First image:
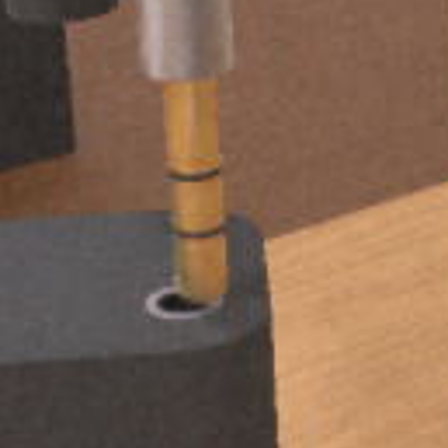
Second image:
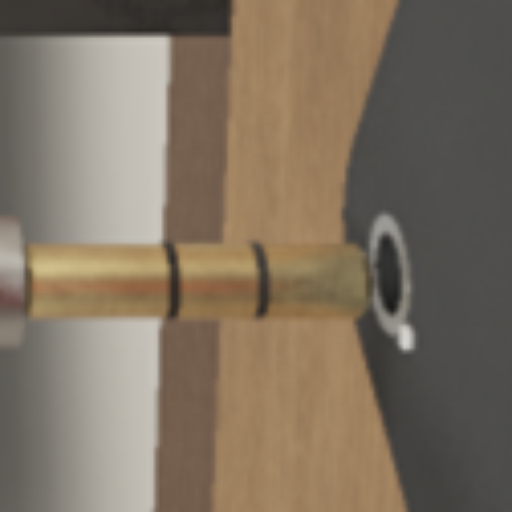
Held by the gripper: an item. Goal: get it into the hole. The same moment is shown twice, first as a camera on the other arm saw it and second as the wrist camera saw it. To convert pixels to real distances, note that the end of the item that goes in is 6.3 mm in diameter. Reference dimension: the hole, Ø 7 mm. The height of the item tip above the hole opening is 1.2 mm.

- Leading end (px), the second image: [364, 280]

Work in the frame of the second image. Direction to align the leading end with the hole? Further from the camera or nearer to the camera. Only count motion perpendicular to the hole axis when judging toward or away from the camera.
Nearer

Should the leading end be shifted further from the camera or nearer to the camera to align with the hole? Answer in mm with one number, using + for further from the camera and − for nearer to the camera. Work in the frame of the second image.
-2.7
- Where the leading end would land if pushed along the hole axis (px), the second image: [379, 280]
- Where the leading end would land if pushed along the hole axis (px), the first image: [203, 304]
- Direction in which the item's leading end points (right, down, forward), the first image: [0.06, 0.93, 0.37]
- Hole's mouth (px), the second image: [388, 273]
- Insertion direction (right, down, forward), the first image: [0.06, 0.93, 0.37]
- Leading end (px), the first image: [203, 295]
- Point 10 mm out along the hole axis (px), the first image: [178, 228]
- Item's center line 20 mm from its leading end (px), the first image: [193, 145]
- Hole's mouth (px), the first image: [183, 301]
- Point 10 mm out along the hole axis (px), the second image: [270, 273]
